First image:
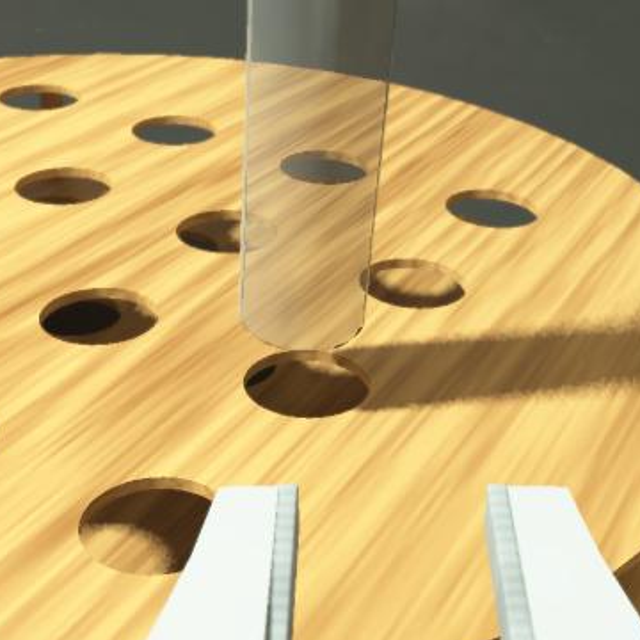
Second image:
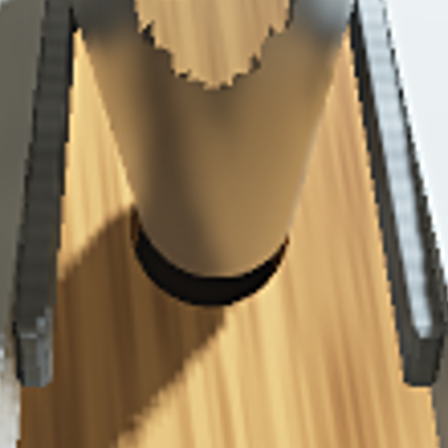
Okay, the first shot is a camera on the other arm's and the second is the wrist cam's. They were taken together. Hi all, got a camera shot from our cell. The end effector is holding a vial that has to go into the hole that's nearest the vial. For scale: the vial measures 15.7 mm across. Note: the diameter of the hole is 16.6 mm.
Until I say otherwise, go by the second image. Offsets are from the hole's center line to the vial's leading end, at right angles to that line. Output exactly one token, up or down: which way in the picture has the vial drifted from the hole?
up

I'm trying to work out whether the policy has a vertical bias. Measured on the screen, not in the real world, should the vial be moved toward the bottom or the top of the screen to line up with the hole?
Bottom

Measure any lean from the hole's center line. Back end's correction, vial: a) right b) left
a

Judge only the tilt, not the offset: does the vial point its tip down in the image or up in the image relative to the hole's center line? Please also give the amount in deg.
0 degrees
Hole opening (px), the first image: [307, 382]
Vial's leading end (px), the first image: [301, 322]
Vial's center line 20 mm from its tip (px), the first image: [311, 172]
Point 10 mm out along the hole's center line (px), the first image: [309, 314]
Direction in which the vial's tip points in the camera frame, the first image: [-0.09, 0.82, 0.57]
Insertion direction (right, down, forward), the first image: [-0.05, 0.83, 0.56]
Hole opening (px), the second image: [209, 223]
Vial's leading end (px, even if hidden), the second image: [216, 195]
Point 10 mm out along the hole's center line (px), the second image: [212, 205]
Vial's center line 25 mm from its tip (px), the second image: [215, 139]
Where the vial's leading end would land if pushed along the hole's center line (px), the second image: [213, 212]
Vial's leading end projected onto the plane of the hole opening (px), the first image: [299, 384]
